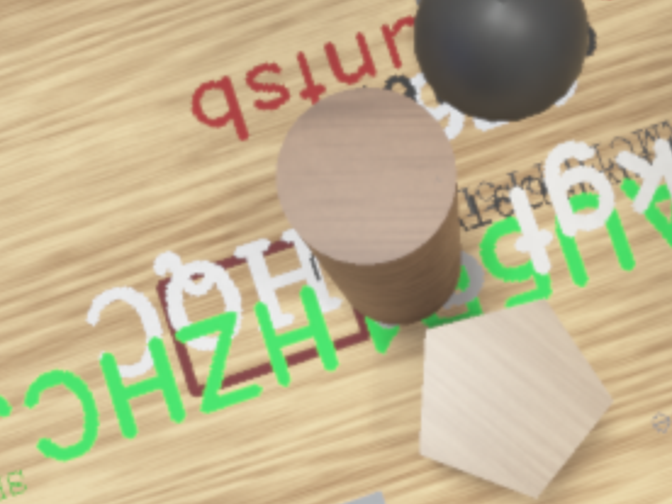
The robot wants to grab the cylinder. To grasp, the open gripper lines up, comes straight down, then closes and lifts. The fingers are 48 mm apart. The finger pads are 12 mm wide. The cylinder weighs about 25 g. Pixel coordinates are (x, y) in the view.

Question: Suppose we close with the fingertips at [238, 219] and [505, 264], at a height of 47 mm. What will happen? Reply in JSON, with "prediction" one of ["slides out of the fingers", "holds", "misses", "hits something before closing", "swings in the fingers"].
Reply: {"prediction": "holds"}
